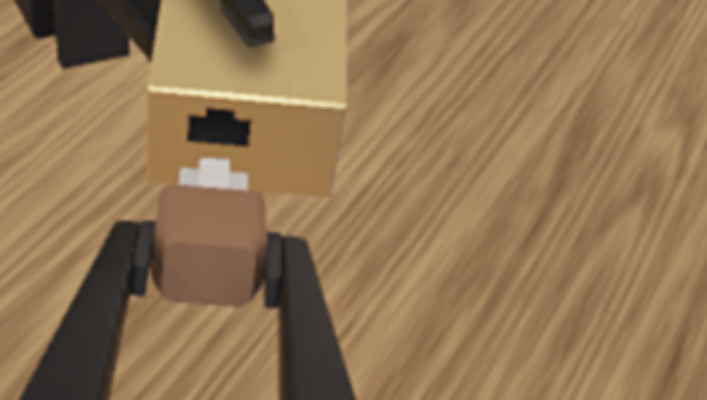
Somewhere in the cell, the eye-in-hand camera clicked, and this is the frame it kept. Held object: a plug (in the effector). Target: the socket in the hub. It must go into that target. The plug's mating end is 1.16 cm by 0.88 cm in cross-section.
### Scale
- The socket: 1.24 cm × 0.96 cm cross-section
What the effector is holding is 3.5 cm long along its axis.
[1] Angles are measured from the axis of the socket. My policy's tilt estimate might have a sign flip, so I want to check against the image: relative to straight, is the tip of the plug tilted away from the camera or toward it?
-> The tip is tilted away from the camera.
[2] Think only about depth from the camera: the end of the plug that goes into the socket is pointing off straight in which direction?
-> Away from the camera
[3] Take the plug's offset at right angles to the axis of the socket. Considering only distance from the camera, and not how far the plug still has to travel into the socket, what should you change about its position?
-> Move it farther from the camera
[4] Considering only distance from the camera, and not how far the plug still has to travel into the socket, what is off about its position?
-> It is too close to the camera
